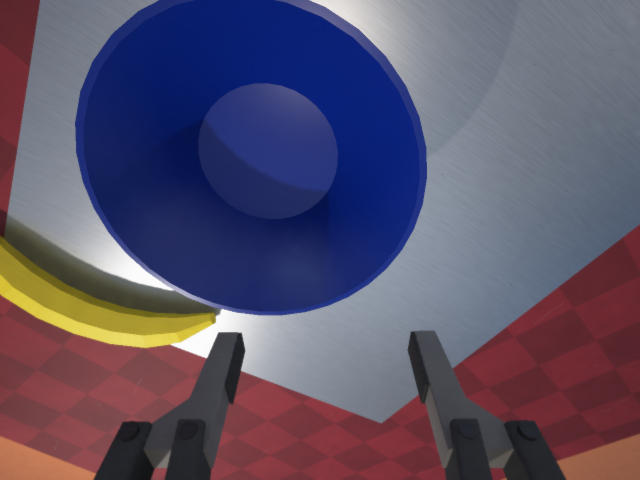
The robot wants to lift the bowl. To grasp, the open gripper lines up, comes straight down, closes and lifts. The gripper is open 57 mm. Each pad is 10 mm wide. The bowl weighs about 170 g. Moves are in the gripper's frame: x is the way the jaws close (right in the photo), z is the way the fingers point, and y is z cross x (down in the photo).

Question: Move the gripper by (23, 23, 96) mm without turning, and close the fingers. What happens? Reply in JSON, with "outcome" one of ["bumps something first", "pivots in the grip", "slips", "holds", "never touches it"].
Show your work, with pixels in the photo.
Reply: Open fingertips: (315, 243) and (409, 242)
Their height above the table: 35 mm
Way in: clear.
The fingers overlap it by 19 mm from their tips.
Width at the pads: 27 mm
Once gripped, the pads press on it about 30° from head-on.
Weight: about 170 g
Center of mass: (264, 169), 76 mm horizontally from the middle of where it's gripped
That's more twist than the pads can resist.
Answer: {"outcome": "pivots in the grip"}

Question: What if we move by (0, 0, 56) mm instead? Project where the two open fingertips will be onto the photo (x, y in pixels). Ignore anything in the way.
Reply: (266, 250) and (384, 248)

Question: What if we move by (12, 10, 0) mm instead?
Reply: (279, 360) and (438, 359)
